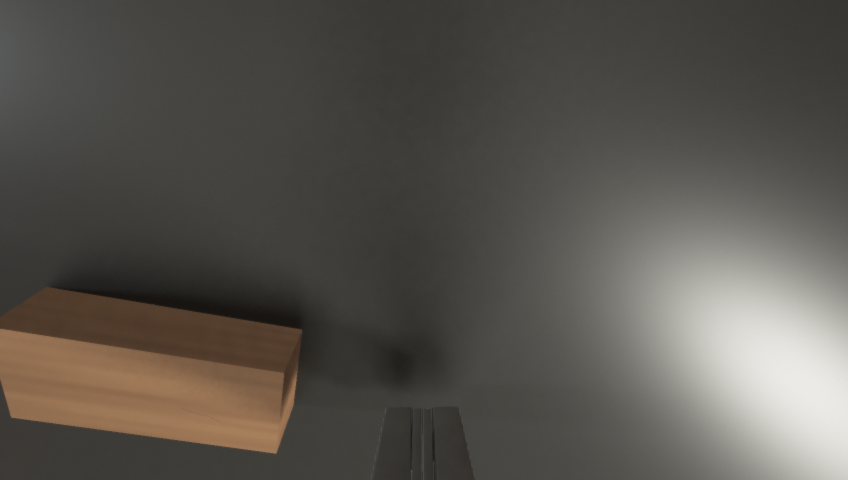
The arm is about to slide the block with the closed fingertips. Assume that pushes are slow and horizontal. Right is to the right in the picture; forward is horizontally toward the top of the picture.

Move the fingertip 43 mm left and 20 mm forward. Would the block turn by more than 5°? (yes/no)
yes
